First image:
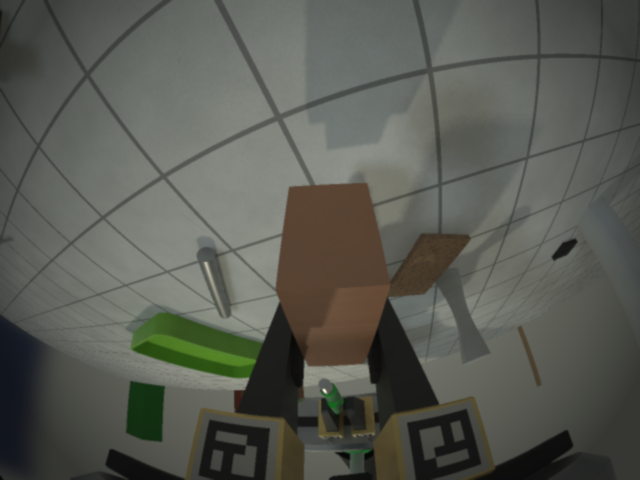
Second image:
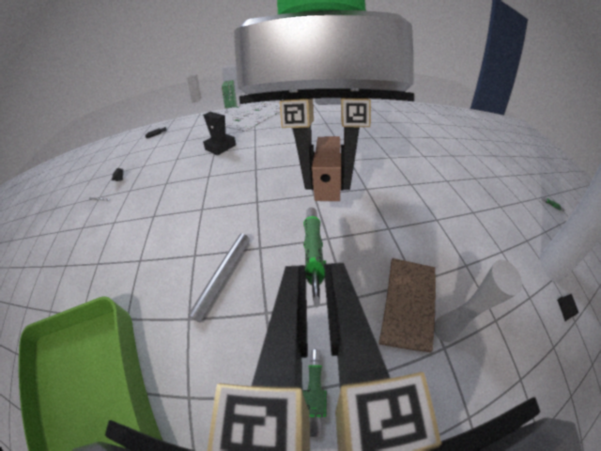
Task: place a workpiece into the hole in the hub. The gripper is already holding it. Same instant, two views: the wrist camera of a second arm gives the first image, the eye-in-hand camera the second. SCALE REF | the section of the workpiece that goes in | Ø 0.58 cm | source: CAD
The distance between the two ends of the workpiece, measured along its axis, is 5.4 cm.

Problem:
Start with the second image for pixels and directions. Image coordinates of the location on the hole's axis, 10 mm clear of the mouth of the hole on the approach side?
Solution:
(324, 187)
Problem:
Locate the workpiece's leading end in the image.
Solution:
(311, 212)
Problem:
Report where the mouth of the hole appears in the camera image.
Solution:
(325, 178)
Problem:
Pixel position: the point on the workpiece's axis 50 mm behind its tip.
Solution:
(316, 292)
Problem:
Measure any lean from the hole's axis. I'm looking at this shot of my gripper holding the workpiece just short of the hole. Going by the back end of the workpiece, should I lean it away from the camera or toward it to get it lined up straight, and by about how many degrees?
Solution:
Away from the camera, 9°
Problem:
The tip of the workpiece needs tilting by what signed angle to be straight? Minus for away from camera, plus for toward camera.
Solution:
+9°
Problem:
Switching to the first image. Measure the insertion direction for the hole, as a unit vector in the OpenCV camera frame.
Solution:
[-0.05, -0.71, -0.70]
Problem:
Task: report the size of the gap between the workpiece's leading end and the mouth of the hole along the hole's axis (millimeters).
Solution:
41 mm
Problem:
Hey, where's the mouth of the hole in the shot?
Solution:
(332, 344)
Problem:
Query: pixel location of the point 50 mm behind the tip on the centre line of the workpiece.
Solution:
(339, 405)
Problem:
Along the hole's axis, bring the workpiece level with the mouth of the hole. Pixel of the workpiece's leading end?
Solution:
(317, 363)
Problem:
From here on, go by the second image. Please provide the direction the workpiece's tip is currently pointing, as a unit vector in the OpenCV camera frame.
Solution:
[-0.01, -0.54, 0.84]
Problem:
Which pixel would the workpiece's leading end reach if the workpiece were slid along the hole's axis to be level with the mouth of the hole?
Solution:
(317, 169)
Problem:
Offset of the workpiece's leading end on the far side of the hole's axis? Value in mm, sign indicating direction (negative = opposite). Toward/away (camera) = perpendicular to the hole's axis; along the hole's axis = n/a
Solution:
-6
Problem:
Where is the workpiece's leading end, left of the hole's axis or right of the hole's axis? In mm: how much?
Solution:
Left, 6 mm
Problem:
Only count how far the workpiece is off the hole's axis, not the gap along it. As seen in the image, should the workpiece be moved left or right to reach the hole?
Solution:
Right
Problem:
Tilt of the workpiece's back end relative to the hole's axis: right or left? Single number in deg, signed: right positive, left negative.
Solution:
7
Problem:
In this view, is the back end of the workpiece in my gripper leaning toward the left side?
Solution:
No
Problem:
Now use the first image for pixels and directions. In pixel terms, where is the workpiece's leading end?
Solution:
(324, 383)
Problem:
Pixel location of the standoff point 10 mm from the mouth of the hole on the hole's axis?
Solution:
(333, 352)
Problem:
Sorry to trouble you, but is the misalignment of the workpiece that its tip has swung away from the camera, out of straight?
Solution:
Yes
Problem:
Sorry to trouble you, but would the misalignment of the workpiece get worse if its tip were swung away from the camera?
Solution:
Yes
